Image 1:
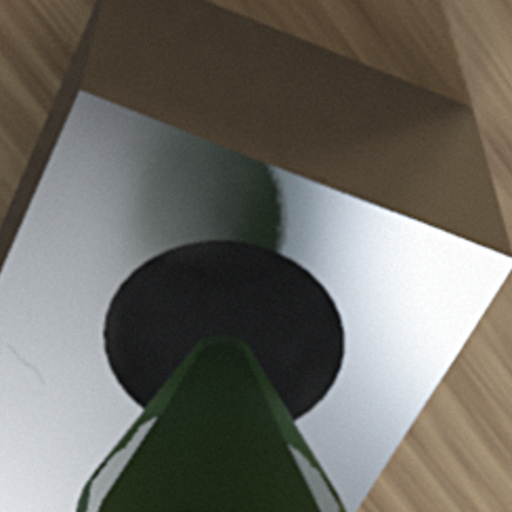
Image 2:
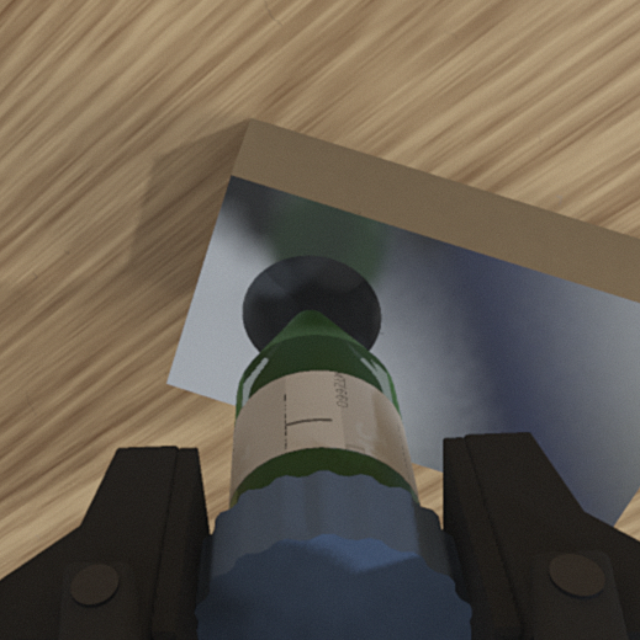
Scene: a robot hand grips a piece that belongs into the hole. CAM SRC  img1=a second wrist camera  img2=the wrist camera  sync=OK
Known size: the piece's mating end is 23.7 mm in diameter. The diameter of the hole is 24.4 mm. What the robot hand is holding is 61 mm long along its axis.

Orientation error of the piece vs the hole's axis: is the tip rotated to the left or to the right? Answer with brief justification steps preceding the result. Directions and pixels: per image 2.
Tip at [310, 324]
50 mm back along its center line: [326, 554]
If it were straight, that would be at [291, 550]
The difference has a component of 35.3 px to the right
At about 8.59 px/mm, that's 35.3 / 8.59 = 4.1 mm
Its back end leans asin(4.1 / 50) = 5° that way, so its tip points to the left
Answer: left
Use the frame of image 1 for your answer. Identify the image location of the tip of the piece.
[222, 357]
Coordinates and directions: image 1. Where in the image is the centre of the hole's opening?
[223, 342]
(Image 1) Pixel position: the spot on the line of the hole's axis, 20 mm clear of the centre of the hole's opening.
[216, 485]
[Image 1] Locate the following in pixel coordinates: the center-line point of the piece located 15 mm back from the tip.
[215, 474]
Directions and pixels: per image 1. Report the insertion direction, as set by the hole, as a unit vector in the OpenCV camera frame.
[0.09, -0.42, 0.90]
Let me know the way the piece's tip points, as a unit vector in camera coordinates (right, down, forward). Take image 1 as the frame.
[0.10, -0.50, 0.86]
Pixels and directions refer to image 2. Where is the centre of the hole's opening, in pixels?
[310, 317]
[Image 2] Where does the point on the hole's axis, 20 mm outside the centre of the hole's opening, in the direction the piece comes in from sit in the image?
[305, 385]
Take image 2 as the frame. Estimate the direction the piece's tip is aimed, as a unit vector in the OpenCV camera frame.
[0.07, -0.40, 0.91]
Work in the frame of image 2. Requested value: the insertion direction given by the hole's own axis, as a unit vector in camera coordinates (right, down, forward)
[0.15, -0.40, 0.91]
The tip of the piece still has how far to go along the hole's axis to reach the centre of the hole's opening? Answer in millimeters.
2.4 mm
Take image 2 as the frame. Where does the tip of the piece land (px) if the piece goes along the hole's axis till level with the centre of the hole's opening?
[310, 317]
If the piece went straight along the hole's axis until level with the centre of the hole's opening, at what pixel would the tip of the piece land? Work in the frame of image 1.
[223, 342]
